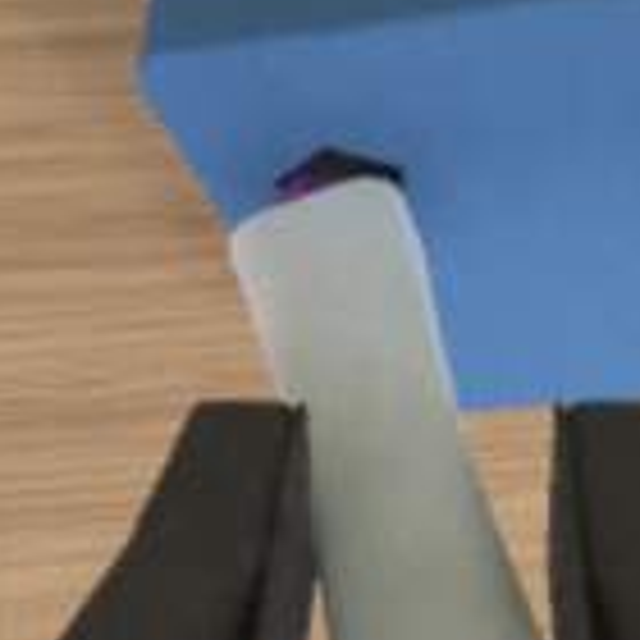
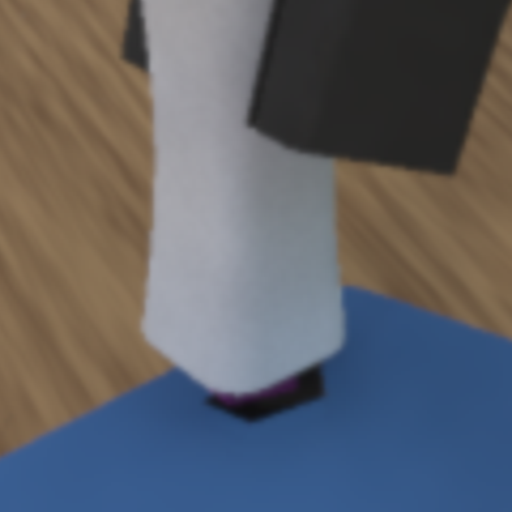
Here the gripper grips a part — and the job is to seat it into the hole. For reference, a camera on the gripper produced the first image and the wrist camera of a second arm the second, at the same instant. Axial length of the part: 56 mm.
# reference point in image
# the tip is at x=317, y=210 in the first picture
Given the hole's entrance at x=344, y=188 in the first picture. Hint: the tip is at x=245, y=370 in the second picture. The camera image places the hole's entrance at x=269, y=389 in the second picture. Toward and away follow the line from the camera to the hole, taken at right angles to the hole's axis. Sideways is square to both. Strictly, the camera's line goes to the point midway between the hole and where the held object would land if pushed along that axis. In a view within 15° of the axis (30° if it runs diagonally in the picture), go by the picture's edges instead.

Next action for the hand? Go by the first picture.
Tilt the part's tail end 14.8° left and 7.4° to the far side, pivoting on its tip. Move the part 2.6 mm right and 1.5 mm to the near side. Then slide it straight in.
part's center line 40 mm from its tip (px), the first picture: x=416, y=566
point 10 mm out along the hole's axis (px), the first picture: x=339, y=272
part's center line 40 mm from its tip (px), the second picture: x=245, y=51
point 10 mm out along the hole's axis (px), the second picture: x=250, y=309
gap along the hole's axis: 1.9 mm
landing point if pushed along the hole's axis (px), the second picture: x=248, y=384
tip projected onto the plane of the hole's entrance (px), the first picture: x=319, y=195
